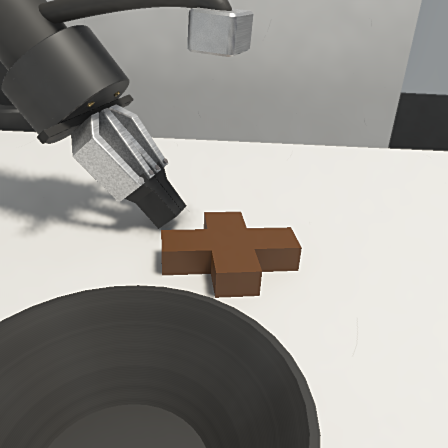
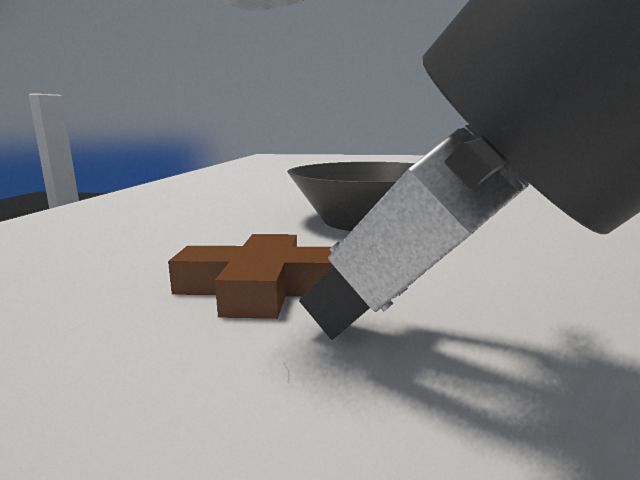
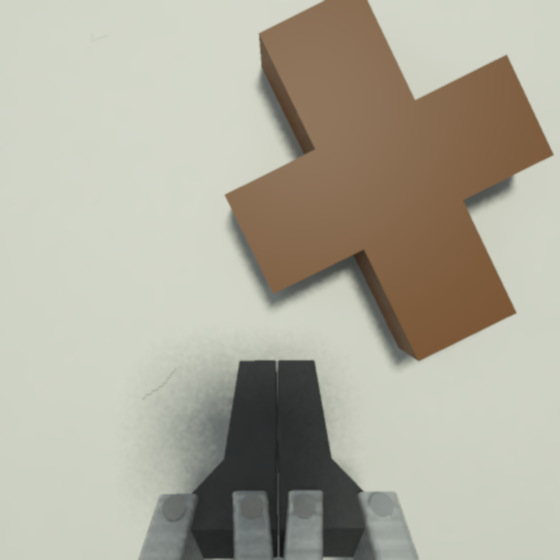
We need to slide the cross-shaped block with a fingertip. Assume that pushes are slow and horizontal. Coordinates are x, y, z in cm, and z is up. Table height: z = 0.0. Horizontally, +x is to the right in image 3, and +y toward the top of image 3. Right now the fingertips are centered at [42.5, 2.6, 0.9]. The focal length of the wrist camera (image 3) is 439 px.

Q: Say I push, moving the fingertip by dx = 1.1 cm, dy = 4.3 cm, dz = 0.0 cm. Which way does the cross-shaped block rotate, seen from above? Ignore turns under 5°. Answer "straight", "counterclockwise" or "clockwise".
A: clockwise

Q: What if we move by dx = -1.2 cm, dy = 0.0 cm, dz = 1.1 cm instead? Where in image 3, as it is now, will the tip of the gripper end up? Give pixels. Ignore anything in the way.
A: [229, 394]

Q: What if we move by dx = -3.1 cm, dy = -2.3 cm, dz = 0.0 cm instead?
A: [166, 465]

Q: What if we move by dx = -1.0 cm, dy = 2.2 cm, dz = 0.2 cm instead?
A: [239, 303]

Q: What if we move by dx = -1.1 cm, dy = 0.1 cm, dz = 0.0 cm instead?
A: [238, 379]
